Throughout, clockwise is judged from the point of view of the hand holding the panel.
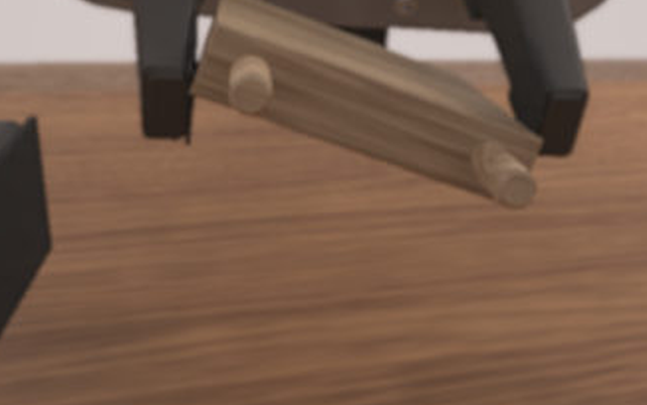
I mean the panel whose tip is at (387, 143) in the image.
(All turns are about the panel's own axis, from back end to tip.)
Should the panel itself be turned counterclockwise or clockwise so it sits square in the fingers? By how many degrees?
Clockwise, 17.0°
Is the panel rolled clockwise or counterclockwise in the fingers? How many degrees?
Counterclockwise, 17.0°
